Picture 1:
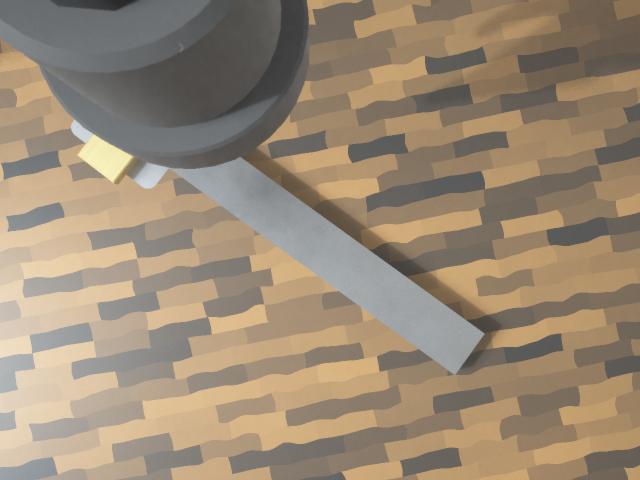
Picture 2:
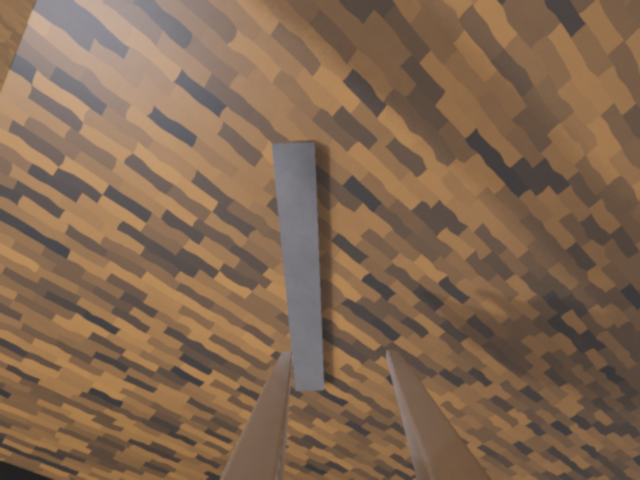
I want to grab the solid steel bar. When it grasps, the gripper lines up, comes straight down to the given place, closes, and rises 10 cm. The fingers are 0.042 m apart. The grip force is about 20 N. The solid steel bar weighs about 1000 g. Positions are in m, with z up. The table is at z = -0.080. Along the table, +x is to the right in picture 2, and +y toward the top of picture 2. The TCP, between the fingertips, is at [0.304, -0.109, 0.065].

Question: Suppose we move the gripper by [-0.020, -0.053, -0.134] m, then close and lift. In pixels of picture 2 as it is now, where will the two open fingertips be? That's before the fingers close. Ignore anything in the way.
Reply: [282, 286] and [328, 286]

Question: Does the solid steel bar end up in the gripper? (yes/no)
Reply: yes

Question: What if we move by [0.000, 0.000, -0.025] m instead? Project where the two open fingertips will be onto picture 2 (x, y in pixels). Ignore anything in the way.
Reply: [295, 318] and [375, 317]

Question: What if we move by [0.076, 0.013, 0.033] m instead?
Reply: [514, 401] and [639, 398]

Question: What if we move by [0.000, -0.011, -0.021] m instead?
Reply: [296, 341] and [375, 340]

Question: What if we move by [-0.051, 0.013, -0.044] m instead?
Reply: [206, 278] and [280, 277]

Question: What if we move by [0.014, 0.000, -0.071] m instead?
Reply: [321, 272] and [384, 271]

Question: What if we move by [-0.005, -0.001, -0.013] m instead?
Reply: [283, 335] and [369, 334]

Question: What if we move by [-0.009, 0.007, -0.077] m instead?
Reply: [286, 259] and [349, 258]
